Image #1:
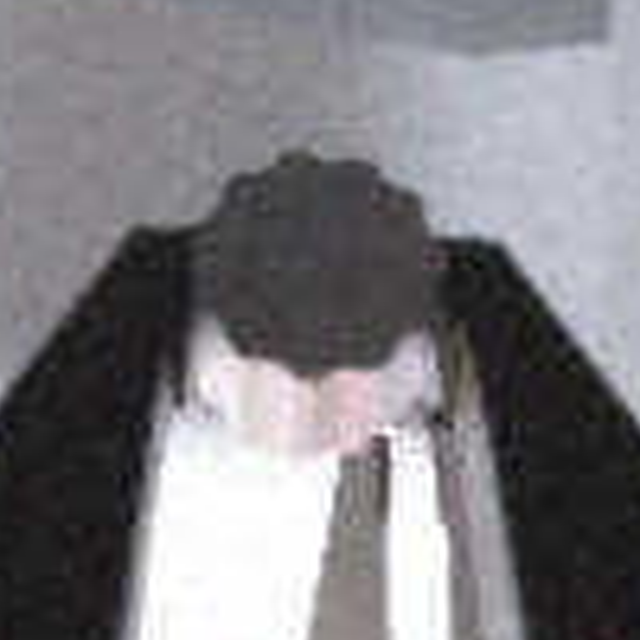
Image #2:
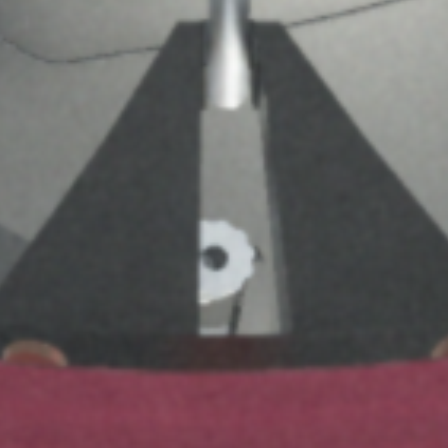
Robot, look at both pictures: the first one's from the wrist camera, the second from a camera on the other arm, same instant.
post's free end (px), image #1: (395,410)
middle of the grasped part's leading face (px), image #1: (308,356)
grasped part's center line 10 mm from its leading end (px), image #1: (313,308)
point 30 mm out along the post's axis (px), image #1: (357,392)
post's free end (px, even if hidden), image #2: (226,96)
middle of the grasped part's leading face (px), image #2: (215,257)
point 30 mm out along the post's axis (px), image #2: (224,183)
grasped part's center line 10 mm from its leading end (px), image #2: (206,263)
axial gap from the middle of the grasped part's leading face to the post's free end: 66 mm
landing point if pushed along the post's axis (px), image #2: (218,95)
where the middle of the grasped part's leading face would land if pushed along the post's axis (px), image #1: (407,407)

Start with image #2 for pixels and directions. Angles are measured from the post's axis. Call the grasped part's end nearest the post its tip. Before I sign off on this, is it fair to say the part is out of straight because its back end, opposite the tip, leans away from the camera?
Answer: Yes

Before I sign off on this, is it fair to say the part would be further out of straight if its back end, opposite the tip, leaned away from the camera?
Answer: Yes

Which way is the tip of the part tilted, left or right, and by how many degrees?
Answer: Right, 13 degrees

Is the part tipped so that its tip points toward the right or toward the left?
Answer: Its tip points toward the right.

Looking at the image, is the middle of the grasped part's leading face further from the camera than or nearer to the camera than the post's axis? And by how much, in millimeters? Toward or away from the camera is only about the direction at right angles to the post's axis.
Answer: 0 mm
